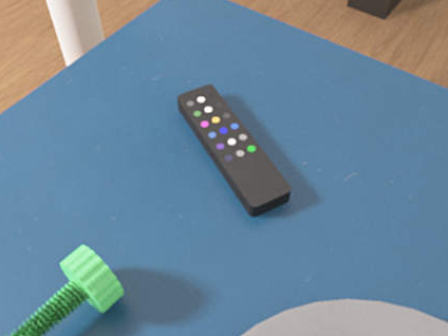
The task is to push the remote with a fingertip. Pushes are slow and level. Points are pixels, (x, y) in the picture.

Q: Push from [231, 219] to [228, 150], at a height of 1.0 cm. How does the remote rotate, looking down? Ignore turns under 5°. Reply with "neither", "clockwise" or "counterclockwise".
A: counterclockwise
